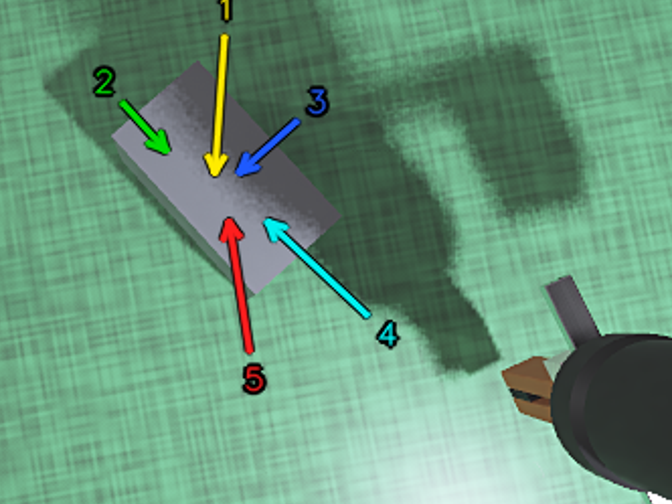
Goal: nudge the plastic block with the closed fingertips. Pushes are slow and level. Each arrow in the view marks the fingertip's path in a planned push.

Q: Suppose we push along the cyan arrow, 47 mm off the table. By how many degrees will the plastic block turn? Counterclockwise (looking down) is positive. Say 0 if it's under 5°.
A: 0
